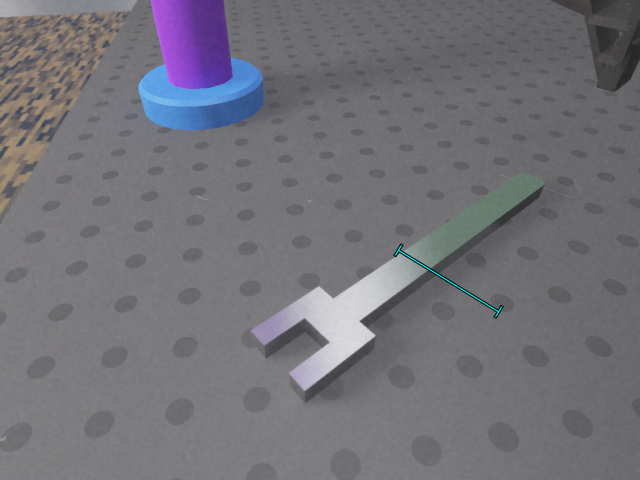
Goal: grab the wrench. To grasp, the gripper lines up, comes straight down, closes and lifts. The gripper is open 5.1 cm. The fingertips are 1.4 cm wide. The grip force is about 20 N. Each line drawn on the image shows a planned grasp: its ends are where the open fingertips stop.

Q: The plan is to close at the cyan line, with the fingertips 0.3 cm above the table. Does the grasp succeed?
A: Yes
